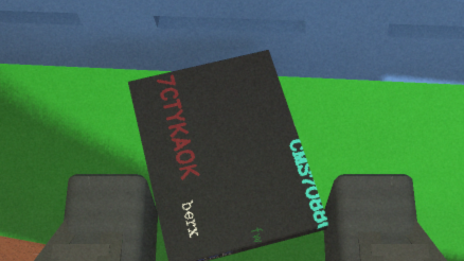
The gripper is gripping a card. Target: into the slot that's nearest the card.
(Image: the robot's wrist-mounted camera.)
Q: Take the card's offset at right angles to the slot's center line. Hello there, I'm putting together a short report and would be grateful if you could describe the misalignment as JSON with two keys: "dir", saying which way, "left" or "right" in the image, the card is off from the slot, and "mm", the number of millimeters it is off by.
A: {"dir": "left", "mm": 4}

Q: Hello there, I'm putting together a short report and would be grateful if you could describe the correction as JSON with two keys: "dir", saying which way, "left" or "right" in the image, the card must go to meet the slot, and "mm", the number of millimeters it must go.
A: {"dir": "right", "mm": 4}

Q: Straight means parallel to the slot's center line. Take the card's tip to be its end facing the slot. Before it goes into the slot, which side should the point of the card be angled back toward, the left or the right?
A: It should be angled back toward the right.

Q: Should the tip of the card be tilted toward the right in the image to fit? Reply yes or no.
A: yes

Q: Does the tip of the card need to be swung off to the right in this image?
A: Yes.

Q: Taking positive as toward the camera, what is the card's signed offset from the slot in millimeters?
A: -3 mm

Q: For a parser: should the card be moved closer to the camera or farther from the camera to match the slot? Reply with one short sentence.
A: It should be moved closer to the camera.

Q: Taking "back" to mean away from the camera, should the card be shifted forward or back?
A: forward

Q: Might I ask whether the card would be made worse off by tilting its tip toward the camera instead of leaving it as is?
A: No

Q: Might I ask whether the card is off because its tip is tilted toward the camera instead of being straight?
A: No

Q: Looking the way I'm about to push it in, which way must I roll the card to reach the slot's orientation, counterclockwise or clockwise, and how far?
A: Counterclockwise, 6°.

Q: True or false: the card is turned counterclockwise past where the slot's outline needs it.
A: False

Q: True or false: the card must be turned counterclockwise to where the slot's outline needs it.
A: True
